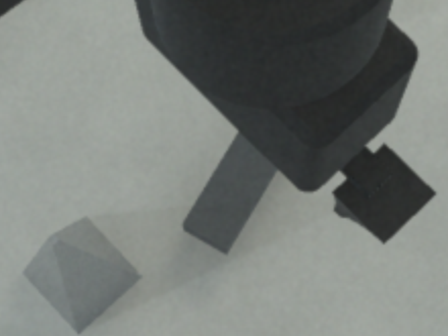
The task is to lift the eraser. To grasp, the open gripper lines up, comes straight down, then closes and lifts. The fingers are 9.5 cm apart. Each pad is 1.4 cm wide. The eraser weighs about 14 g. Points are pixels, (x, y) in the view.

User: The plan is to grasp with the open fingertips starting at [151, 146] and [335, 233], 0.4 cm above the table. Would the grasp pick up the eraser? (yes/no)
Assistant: yes
